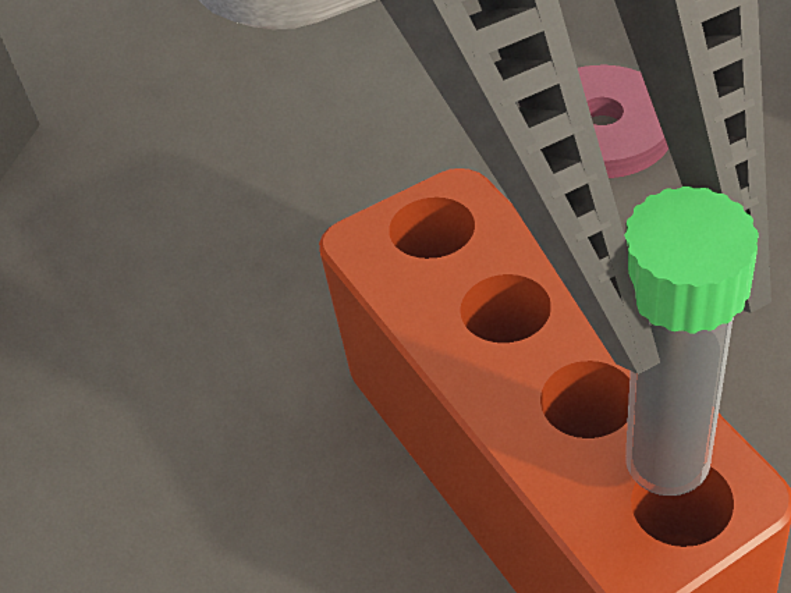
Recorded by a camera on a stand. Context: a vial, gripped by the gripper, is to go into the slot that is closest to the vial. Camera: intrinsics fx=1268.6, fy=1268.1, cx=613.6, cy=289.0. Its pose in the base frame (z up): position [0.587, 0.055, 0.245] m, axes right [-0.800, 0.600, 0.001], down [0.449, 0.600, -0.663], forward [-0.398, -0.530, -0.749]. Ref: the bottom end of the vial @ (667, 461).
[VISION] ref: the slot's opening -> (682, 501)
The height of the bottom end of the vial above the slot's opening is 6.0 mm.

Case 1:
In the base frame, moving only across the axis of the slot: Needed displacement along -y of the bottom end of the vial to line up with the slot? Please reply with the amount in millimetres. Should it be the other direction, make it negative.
-5.5
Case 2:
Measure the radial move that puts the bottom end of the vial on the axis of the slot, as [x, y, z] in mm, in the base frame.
[0.6, 5.5, 0.0]
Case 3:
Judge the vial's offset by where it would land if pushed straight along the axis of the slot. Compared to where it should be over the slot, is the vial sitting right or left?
left
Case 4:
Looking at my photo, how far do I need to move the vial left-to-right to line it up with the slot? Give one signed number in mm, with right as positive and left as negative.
+3.2 mm
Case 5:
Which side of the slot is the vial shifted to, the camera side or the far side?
The far side, 4.5 mm.
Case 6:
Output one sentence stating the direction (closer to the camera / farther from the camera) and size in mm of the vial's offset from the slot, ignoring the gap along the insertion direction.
The vial is 4.5 mm farther from the camera.
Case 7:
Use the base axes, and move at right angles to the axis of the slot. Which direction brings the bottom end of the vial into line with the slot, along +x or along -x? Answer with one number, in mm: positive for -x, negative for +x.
-0.6
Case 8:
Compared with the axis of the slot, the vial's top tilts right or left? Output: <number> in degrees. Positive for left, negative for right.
-1
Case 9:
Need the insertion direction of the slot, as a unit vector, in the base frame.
[0.00, 0.00, -1.00]
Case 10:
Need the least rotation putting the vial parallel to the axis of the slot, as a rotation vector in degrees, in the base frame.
[3, 0, 0]
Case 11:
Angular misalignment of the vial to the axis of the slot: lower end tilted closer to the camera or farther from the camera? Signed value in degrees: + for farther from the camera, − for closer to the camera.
2
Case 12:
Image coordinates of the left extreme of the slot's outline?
(631, 497)
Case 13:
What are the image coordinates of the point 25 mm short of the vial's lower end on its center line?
(676, 382)
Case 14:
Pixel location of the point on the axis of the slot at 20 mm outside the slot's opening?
(687, 438)
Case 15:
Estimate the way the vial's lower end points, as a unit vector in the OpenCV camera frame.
[-0.02, 0.63, 0.77]
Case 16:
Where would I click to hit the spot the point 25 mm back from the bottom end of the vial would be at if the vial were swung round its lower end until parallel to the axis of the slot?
(672, 377)
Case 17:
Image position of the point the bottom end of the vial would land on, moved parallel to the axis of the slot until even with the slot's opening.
(666, 479)
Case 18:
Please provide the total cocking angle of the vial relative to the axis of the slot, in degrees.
3
